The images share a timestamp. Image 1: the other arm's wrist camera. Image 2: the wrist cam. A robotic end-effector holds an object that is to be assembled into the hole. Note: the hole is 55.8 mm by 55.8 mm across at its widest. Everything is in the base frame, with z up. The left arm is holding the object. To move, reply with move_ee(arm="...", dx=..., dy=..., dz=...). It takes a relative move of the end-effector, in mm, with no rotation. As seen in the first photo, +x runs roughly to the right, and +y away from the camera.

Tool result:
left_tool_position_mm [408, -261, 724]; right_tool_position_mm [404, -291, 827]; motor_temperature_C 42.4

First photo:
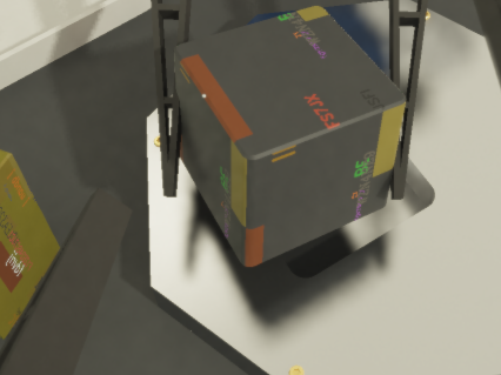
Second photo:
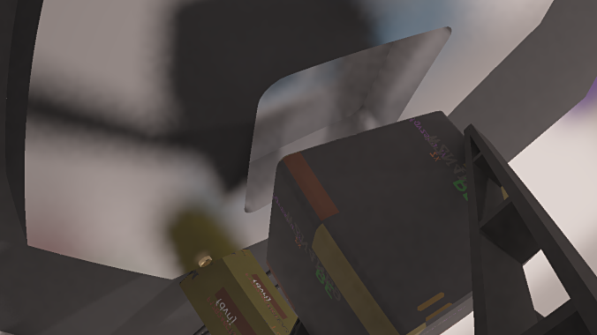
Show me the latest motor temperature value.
42.4 C
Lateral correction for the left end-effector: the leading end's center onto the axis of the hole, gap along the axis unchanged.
move_ee(arm="left", dx=16, dy=7, dz=0)
